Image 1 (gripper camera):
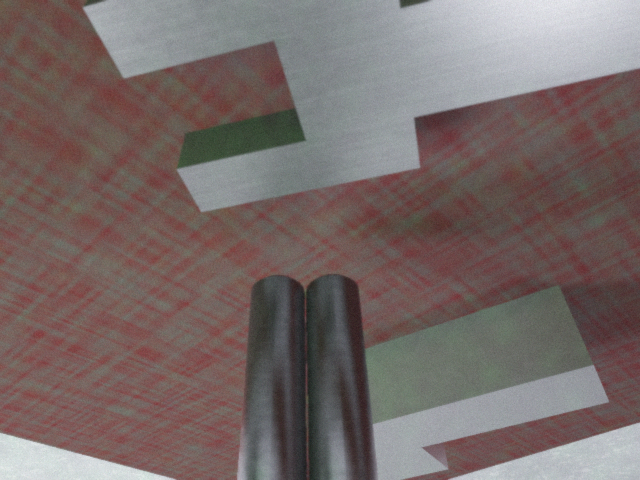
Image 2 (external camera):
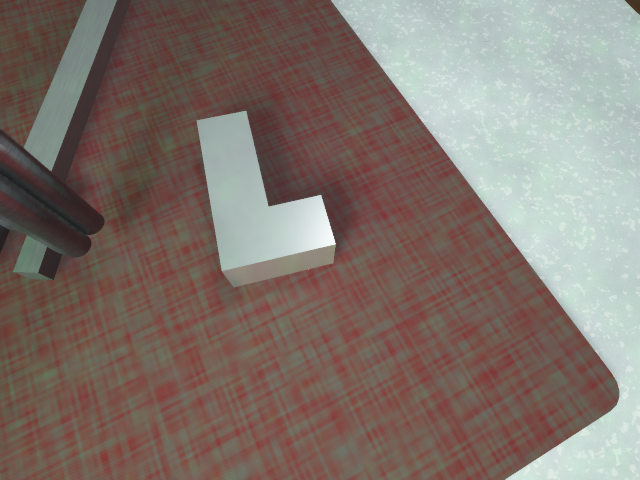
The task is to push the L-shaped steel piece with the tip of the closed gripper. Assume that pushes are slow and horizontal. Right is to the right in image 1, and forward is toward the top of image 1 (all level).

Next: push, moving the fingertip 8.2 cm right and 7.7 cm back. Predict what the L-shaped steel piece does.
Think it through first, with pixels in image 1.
The push goes from (305, 296) to (545, 421).
In image 1, it goes mostly right.
The center of mass is at (433, 395). Projected to the push's height, it's at (438, 421).
The push's line passes above the center of mass.
Pushing right, above the center of mass, turns it clockwise.
Answer: It slides, and turns clockwise by about 50° (seen from above).

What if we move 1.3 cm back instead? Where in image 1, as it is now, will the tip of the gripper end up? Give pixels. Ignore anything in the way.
(306, 326)

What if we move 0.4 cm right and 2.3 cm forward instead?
(320, 229)

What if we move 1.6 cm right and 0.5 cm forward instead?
(374, 283)

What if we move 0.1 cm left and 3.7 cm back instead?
(304, 372)

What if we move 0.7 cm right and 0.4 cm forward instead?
(334, 285)

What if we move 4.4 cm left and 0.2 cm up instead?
(116, 307)

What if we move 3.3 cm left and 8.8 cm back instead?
(218, 443)
